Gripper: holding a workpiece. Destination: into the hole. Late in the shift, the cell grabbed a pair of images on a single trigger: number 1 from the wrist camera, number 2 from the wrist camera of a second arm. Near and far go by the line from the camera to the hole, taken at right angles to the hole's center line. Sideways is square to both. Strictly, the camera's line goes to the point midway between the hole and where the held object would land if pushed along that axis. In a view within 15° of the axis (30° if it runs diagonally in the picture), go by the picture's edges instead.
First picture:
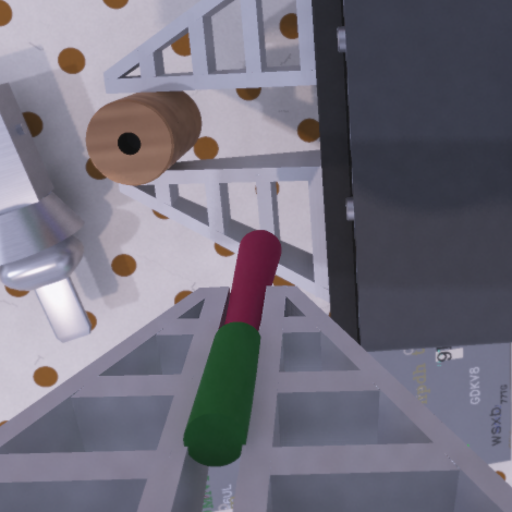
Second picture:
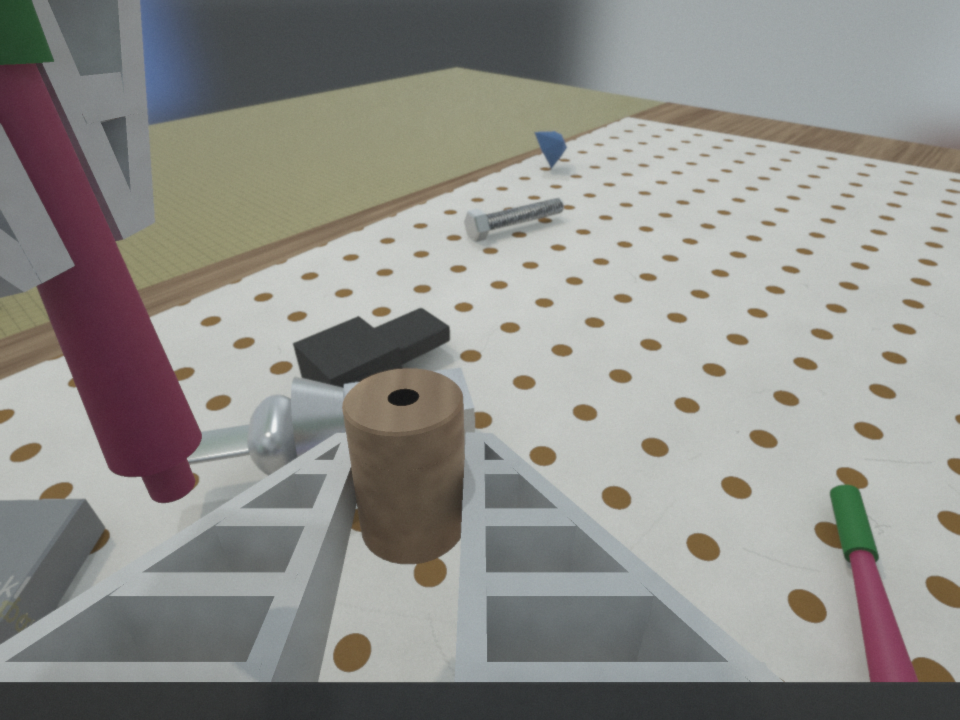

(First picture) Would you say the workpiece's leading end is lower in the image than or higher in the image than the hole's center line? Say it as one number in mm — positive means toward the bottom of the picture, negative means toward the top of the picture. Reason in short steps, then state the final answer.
Tip at [262, 239], hole at [129, 143]
Gap along the axis ≈ 5.8 mm
Pushed straight in, it lands at [266, 228]
Its miss has a component of 84.8 px toward the bottom of the picture
Scale that way ≈ 5.01 px/mm
Offset = 84.8 / 5.01 = 16.9 mm
Final answer: 16.9

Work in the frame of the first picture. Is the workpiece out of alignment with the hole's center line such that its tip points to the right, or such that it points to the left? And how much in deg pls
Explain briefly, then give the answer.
Tip at [262, 239]
50 mm back along its center line: [219, 422]
If it were straight, that would be at [202, 416]
The difference has a component of 15.8 px to the right
At about 9.67 px/mm, that's 15.8 / 9.67 = 1.6 mm
Its back end leans asin(1.6 / 50) = 2° that way, so its tip points to the left
Final answer: 2° left

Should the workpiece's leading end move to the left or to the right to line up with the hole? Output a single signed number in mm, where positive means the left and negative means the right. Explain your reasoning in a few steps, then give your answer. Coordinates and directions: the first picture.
Tip at [262, 239], hole at [129, 143]
Gap along the axis ≈ 5.8 mm
Pushed straight in, it lands at [266, 228]
Its miss has a component of 132.7 px to the right
Scale that way ≈ 5.2 px/mm
Offset = 132.7 / 5.2 = 25.5 mm
Final answer: 25.5

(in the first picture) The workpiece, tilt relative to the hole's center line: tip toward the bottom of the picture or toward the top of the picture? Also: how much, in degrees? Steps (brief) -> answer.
Tip at [262, 239]
50 mm back along its center line: [219, 422]
If it were straight, that would be at [202, 416]
The difference has a component of 6.2 px toward the bottom of the picture
At about 8.47 px/mm, that's 6.2 / 8.47 = 0.7 mm
Its back end leans asin(0.7 / 50) = 1° that way, so its tip points toward the top of the picture
Final answer: 1° up

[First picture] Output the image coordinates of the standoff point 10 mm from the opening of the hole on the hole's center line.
[109, 155]

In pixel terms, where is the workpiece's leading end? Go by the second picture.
[173, 488]

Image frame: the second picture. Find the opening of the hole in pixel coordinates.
[403, 397]

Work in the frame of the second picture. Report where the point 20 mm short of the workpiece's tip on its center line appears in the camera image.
[90, 294]

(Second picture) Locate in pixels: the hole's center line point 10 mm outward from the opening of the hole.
[397, 332]

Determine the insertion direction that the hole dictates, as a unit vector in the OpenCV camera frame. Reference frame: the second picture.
[0.00, 0.87, 0.49]

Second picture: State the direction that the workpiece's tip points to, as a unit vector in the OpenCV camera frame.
[0.02, 0.86, 0.52]

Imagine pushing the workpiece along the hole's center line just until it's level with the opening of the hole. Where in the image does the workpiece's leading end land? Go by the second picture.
[189, 533]

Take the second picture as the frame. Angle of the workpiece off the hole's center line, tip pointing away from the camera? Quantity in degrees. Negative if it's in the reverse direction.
1
